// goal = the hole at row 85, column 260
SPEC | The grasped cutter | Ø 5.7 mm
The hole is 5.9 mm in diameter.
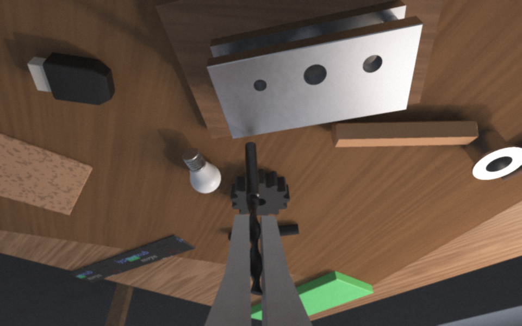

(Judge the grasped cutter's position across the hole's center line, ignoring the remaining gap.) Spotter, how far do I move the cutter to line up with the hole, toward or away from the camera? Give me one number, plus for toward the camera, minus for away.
+32.2 mm
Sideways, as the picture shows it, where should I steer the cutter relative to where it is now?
Further right
